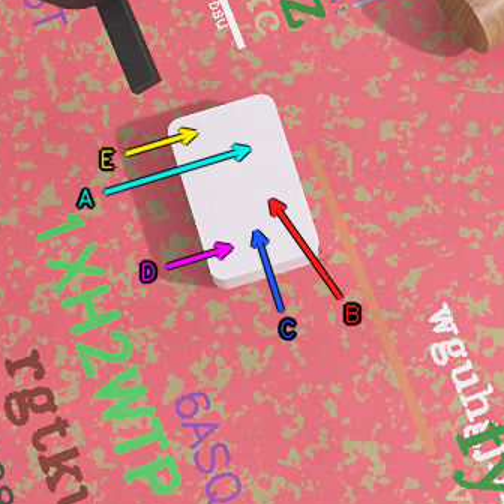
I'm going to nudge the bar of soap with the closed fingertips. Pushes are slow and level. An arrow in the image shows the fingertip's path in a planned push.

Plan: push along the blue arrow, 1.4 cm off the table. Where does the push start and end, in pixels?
From (281, 309) to (256, 232)

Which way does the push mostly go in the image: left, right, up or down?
up

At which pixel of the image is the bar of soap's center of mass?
(243, 192)

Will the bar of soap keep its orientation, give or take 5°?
Yes.
